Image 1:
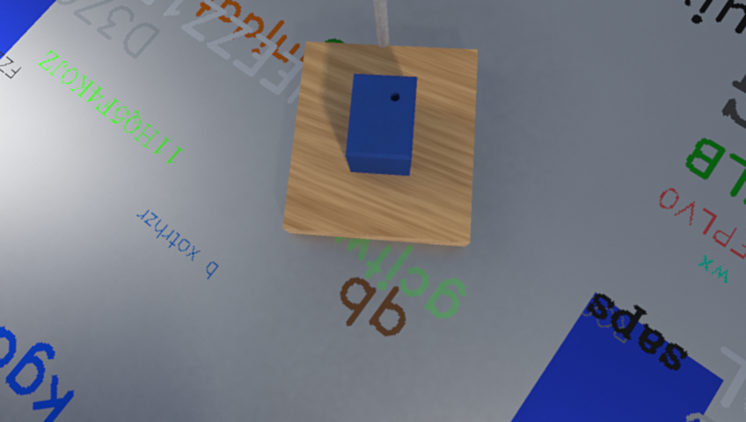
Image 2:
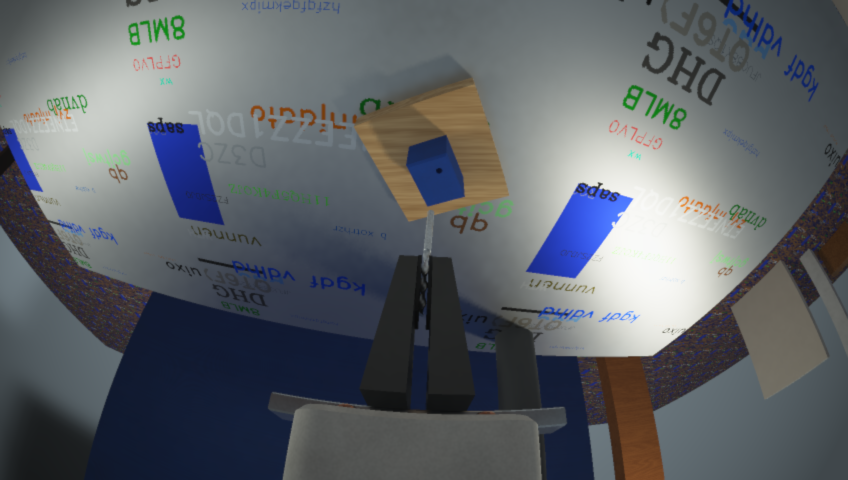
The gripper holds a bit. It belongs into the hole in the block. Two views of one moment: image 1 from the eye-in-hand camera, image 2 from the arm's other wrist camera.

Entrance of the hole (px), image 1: (395, 96)
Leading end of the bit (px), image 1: (383, 43)
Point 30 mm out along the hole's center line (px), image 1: (395, 49)
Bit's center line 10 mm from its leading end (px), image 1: (381, 20)
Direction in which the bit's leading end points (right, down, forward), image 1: [0.09, 0.22, 0.97]
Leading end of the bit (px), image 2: (431, 211)
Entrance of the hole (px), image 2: (439, 170)
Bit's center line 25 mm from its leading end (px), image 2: (427, 252)
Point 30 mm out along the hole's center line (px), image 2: (438, 207)
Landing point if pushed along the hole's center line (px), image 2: (432, 171)
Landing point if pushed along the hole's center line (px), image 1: (385, 94)
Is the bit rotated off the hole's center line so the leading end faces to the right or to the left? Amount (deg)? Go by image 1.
1.8° right
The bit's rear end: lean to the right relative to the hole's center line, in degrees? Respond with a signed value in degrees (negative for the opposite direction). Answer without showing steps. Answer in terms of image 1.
-1.8
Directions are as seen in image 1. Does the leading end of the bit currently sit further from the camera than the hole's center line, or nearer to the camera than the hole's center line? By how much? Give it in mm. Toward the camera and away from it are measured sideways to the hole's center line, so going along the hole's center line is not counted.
1 mm further
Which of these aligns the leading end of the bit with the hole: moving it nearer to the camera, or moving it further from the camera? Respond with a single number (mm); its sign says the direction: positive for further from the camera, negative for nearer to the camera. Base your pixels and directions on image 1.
-1
